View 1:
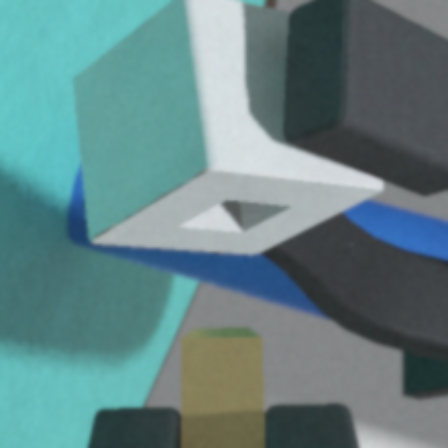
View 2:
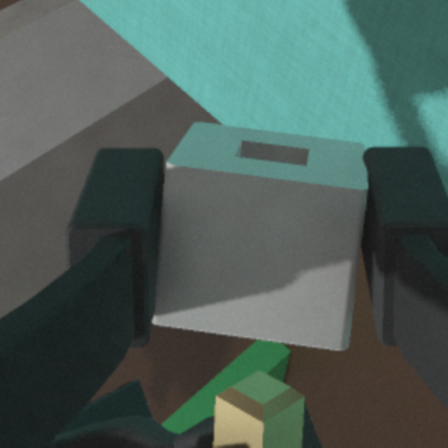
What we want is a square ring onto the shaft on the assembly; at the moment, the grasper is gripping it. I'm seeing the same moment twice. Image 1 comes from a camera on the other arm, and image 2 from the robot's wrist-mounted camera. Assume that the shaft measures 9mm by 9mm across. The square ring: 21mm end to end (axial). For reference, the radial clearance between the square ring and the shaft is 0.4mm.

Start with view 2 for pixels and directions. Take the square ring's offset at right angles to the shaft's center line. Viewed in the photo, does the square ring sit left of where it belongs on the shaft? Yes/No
Yes
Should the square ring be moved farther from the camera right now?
Yes
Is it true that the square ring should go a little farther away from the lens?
Yes
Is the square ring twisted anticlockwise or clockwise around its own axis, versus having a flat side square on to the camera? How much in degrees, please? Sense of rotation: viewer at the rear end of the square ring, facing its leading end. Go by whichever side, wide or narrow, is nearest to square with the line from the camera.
Clockwise, 3 deg
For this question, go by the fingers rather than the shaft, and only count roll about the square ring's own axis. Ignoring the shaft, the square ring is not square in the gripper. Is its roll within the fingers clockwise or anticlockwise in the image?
Clockwise
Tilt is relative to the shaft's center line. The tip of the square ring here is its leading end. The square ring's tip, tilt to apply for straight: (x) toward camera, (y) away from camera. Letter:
y
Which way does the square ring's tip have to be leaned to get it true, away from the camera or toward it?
Away
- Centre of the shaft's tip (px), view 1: [221, 334]
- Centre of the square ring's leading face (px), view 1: [235, 216]
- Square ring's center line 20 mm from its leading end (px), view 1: [212, 61]
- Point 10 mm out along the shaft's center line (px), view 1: [219, 249]
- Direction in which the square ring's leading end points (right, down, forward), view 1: [0.14, 0.93, -0.33]
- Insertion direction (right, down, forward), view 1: [0.02, 0.93, -0.36]
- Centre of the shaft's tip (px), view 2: [260, 386]
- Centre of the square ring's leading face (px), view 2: [256, 300]
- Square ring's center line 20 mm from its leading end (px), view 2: [272, 159]
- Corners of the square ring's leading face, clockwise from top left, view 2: [180, 256], [348, 279], [348, 352], [147, 324]
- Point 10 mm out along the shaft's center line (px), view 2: [264, 321]
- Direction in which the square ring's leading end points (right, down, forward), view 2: [-0.11, 0.99, 0.07]
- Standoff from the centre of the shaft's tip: 14.0 mm
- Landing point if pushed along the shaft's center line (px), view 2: [251, 392]
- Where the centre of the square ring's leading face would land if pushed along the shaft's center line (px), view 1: [237, 333]
